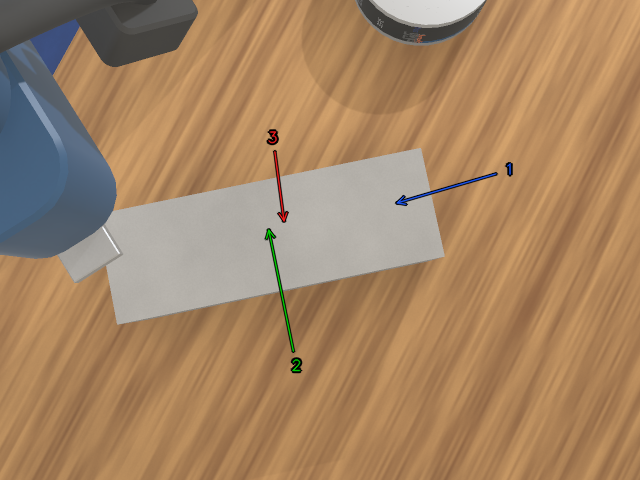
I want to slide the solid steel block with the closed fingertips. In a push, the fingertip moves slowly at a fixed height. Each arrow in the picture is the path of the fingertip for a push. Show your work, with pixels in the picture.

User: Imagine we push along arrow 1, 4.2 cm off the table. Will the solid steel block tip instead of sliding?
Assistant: Center of mass: [274, 239]
Path: [496, 173] to [397, 202]
The push is 4.2 cm up, and the edge of the base is 8.6 cm past the center of mass.
Tipping takes table friction over about 2.0, and most tables have less.
Answer: No.
